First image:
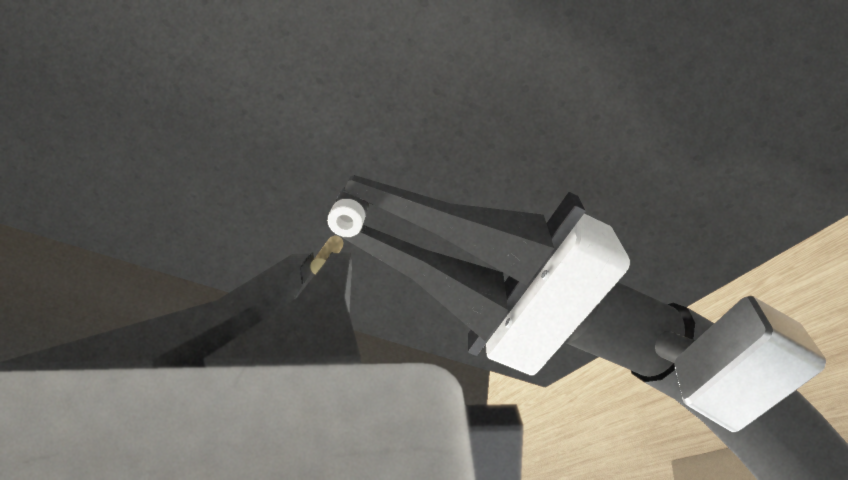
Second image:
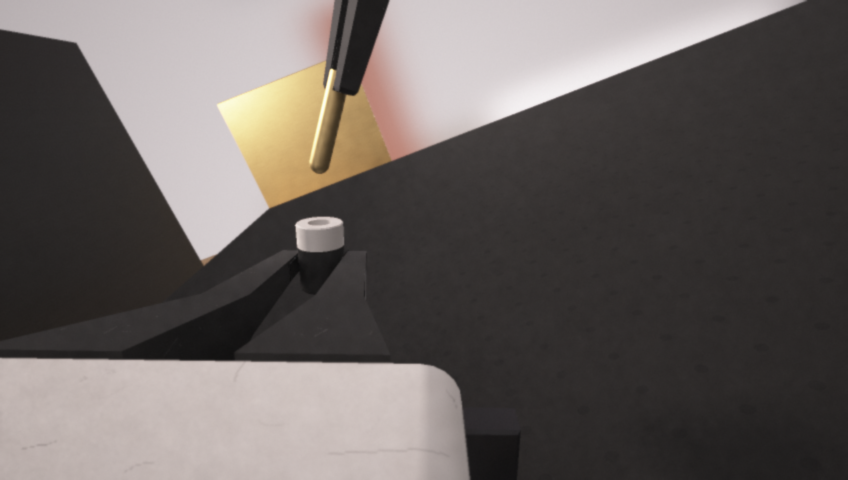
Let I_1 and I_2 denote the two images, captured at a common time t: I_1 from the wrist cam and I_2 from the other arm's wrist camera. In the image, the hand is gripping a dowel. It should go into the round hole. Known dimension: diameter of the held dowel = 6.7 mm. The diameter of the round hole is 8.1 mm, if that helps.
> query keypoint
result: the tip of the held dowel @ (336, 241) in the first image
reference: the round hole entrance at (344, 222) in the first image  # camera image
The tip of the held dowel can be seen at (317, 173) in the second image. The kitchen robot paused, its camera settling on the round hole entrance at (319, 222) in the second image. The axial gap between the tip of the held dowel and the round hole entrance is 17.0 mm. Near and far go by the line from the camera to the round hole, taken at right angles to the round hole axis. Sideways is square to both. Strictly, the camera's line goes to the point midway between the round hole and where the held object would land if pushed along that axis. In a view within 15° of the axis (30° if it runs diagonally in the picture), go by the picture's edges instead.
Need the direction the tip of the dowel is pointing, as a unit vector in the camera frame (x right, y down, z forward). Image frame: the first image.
[0.00, -0.27, 0.96]
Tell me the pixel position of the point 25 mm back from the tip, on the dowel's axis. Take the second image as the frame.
(334, 98)
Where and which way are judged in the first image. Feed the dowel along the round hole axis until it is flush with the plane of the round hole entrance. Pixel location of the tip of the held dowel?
(344, 221)
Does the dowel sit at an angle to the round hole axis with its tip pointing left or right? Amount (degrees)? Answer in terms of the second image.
Left, 16 deg
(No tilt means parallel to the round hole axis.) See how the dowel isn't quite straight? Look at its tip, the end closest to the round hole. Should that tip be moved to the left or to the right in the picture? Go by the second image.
Right
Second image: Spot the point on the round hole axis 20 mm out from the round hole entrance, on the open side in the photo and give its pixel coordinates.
(315, 164)
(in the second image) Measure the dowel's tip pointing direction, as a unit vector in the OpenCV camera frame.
[-0.28, 0.93, 0.23]
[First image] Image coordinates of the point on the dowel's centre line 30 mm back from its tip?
(321, 264)
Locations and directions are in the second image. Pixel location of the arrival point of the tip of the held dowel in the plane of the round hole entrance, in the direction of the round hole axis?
(320, 222)
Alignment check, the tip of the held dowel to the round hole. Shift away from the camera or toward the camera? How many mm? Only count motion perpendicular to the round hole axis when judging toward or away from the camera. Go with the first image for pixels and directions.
Away, 0.3 mm
